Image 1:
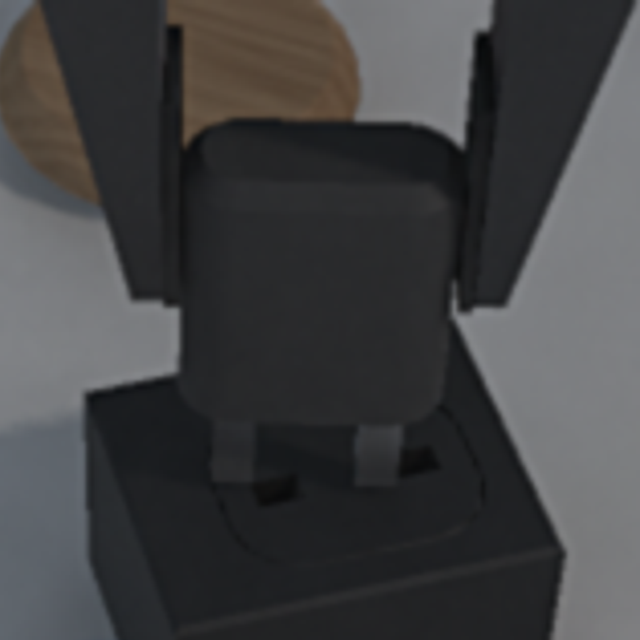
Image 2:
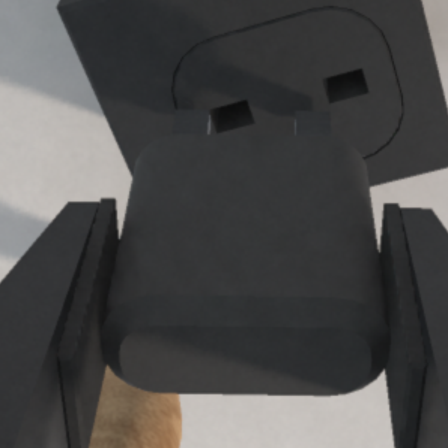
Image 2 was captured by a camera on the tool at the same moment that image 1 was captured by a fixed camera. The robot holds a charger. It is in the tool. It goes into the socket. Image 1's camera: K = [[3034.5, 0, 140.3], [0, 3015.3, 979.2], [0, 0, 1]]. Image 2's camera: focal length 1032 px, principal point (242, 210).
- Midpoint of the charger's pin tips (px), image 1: (303, 476)
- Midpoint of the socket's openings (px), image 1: (345, 476)
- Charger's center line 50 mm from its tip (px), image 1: (319, 236)
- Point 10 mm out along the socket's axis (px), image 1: (348, 431)
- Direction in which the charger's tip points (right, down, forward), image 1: [0.00, 0.54, 0.84]
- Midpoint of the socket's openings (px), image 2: (288, 101)
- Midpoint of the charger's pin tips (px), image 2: (252, 118)
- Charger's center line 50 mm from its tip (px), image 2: (247, 287)
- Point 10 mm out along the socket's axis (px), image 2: (288, 127)
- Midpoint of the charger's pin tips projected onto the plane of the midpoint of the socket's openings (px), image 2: (252, 112)
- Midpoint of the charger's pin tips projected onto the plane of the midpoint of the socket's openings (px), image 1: (303, 486)

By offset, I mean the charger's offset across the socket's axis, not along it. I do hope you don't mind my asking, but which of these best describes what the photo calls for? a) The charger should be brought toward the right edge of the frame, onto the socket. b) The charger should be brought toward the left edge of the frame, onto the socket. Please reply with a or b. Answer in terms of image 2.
a

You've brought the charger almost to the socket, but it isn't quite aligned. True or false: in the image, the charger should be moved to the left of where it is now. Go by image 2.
False

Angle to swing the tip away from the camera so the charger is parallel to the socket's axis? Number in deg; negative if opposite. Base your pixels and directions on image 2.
1

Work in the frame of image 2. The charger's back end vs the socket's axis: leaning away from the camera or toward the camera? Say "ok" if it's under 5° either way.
ok

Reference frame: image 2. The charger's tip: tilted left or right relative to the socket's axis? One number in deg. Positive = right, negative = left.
0

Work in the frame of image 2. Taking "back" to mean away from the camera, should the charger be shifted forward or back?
forward

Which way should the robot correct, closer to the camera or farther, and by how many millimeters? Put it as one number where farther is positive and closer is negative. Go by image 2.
-2 mm

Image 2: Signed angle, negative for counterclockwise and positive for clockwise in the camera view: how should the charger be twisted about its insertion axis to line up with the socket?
-18°

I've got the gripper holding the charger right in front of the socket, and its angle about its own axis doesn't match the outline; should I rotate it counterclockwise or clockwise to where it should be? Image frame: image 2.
Rotate it 18° counterclockwise.

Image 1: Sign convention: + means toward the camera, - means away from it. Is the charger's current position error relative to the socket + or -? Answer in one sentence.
The error is +.
